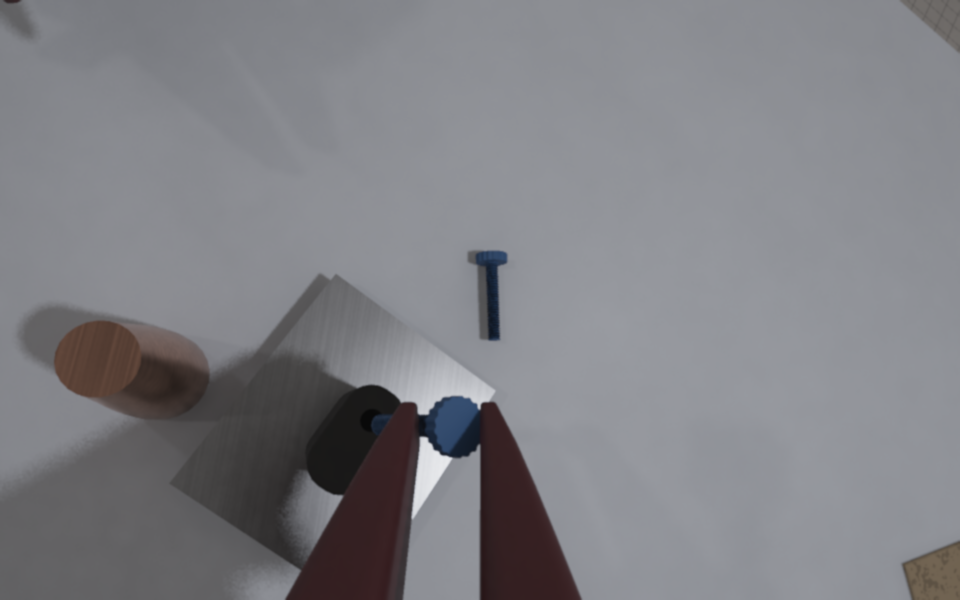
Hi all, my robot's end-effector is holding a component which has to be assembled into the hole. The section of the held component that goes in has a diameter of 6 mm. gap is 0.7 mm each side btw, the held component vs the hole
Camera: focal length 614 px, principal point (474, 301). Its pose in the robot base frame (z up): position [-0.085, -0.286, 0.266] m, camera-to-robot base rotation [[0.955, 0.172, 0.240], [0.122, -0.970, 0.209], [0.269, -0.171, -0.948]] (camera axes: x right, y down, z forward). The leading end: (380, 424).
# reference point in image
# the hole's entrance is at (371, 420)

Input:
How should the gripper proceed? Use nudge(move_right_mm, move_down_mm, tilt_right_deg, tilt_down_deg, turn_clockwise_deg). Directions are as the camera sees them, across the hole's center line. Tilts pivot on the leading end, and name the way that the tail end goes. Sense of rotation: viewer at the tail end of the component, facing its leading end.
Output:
nudge(-0.3, -1.0, -21, 0, 0)
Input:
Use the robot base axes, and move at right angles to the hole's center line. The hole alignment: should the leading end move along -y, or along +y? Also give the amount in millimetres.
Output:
+y, 0.9 mm
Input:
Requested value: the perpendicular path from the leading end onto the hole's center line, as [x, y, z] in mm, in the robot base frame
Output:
[-0.4, 0.9, 0.0]
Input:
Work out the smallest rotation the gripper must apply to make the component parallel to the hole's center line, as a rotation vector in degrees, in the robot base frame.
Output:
[3, -21, 0]
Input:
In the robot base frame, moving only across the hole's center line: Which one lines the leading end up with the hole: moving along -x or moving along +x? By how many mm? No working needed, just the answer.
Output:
-x, 0.4 mm
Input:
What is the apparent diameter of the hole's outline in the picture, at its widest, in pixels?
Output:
24 px
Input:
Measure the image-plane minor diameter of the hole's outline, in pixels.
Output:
23 px
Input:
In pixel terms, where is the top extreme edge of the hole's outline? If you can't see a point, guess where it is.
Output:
(372, 408)
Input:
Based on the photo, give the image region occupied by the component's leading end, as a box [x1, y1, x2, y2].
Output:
[371, 414, 389, 435]
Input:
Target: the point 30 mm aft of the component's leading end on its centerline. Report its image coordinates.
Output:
(438, 426)
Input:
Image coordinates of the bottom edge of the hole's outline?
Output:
(371, 432)
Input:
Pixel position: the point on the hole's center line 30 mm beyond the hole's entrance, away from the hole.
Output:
(384, 422)
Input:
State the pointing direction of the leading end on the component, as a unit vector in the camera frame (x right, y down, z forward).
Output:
[-0.59, 0.15, 0.79]
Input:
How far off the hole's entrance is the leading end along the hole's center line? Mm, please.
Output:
Unclear from nearly end-on: roughly 7 to 28 mm. A side view would help.
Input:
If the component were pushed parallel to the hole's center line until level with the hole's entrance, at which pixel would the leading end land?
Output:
(372, 423)
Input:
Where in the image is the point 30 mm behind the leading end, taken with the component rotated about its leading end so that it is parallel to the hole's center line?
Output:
(396, 427)
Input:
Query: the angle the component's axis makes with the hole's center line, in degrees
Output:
21°
